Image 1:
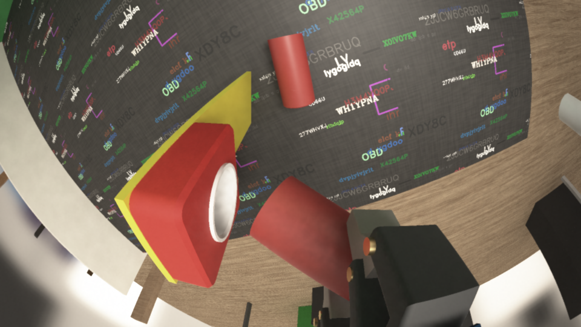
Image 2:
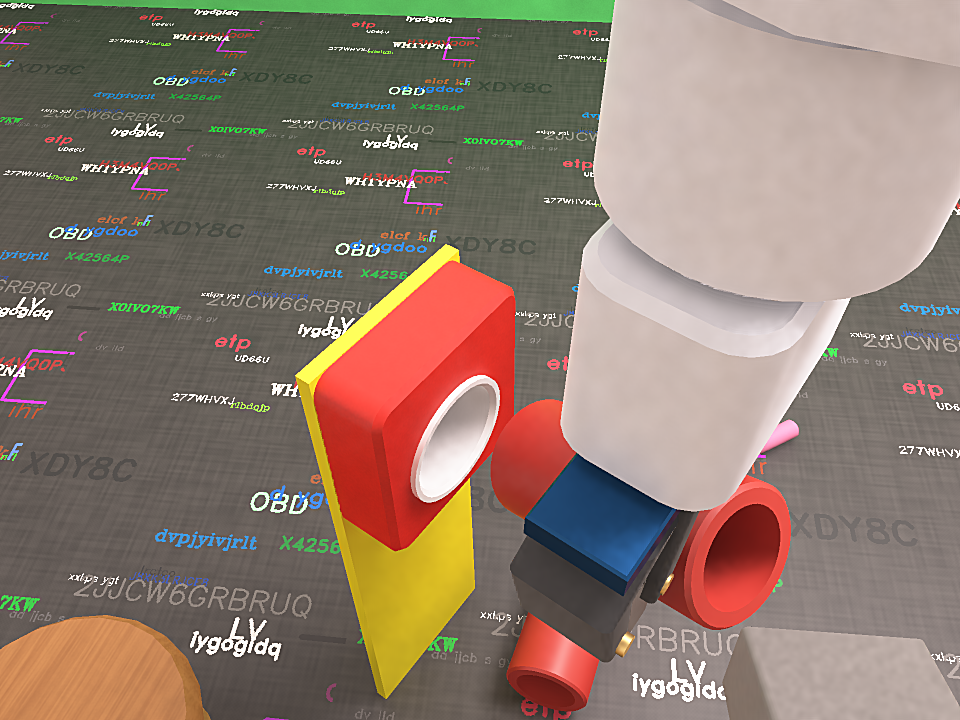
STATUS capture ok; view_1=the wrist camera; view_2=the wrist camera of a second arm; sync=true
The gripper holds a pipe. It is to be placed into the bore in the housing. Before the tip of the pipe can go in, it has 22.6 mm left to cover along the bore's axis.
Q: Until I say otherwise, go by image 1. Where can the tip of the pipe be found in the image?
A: (272, 206)
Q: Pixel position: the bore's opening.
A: (226, 202)
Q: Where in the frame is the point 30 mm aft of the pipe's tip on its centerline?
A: (330, 245)
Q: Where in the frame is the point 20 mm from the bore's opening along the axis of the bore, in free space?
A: (268, 208)
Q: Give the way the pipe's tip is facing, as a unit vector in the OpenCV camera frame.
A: [-0.81, -0.52, 0.26]
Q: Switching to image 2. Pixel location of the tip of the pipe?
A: (540, 458)
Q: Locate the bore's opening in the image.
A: (459, 440)
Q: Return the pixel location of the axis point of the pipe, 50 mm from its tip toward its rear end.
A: (681, 528)
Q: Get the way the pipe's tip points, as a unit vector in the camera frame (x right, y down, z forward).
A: [-0.56, -0.21, 0.80]
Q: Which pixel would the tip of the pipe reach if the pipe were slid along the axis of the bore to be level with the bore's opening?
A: (470, 419)
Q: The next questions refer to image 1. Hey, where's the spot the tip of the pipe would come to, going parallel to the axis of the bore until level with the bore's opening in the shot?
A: (223, 200)
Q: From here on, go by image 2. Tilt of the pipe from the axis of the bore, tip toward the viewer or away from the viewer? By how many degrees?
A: Away, 29°
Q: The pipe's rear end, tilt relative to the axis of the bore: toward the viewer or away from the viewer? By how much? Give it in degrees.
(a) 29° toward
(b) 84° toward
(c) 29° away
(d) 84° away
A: a
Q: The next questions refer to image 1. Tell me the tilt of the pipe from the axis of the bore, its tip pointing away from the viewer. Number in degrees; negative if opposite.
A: 9
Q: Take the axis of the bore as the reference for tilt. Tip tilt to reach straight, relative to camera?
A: 9° toward the camera.
